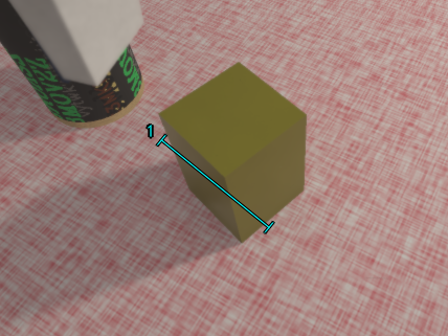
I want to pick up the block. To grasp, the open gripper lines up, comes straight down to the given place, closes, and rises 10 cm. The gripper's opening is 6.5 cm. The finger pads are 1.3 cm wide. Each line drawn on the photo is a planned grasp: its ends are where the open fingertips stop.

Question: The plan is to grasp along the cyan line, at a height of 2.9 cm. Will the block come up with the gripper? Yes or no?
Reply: Yes
